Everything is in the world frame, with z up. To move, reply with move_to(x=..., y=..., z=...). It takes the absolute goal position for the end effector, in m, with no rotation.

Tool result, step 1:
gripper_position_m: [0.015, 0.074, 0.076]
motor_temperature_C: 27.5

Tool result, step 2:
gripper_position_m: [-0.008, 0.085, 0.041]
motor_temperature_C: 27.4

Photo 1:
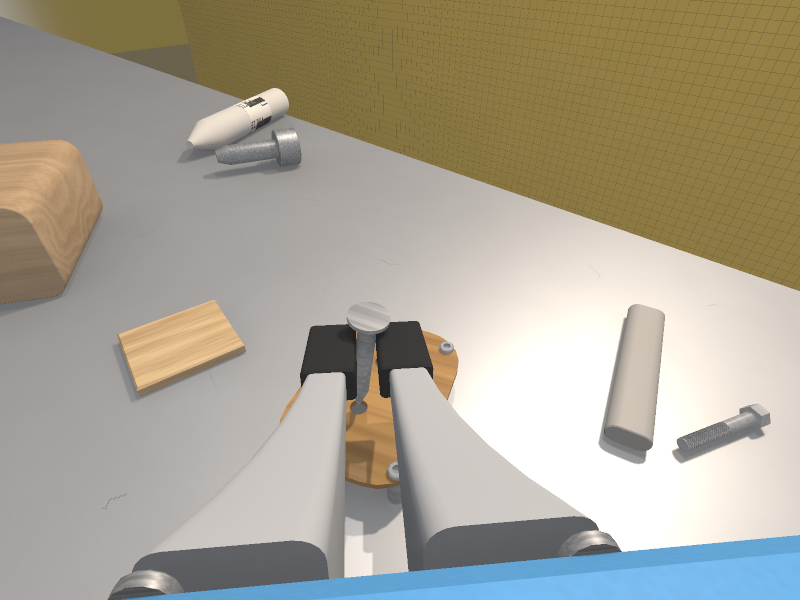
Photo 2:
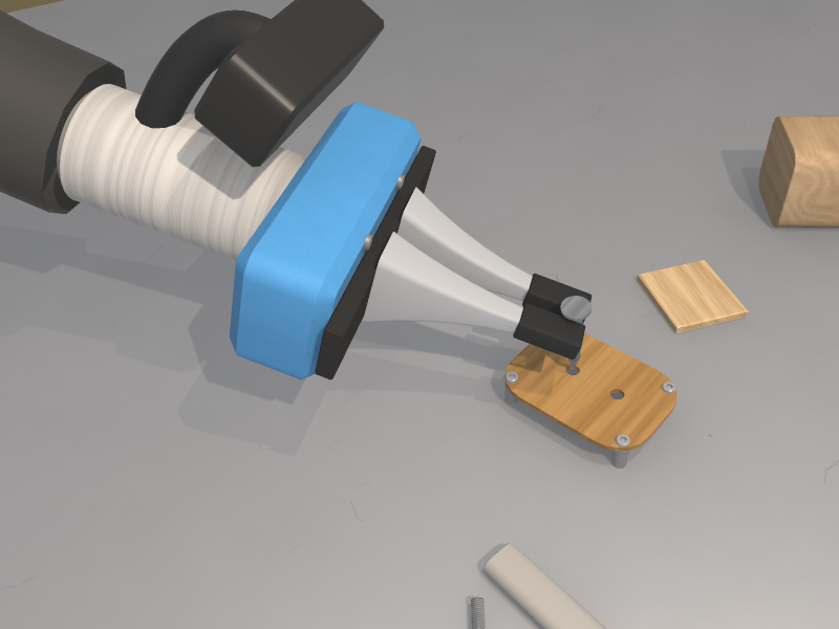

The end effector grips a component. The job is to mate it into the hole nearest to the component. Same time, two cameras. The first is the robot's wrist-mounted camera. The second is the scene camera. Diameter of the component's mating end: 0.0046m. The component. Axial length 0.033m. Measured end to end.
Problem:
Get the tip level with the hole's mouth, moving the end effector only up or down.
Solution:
move_to(x=-0.008, y=0.085, z=0.040)

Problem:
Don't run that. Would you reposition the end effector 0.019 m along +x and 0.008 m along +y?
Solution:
move_to(x=0.011, y=0.093, z=0.041)
